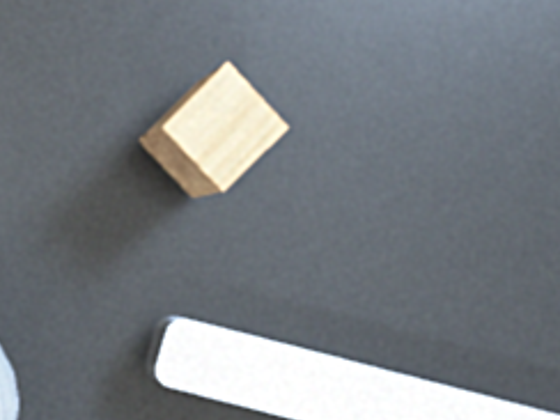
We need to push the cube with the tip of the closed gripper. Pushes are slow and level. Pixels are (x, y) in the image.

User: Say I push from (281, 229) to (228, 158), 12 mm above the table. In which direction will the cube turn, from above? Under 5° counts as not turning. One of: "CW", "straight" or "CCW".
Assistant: straight
